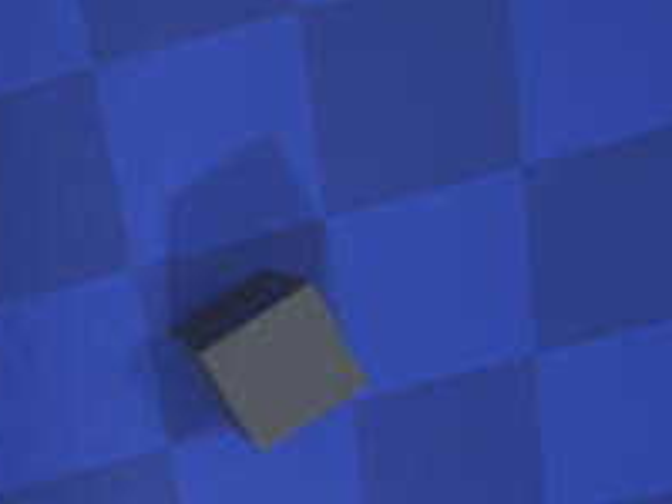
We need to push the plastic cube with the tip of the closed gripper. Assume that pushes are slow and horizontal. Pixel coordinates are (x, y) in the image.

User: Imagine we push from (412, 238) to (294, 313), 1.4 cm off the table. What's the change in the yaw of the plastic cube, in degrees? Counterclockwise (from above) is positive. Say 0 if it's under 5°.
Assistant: 31
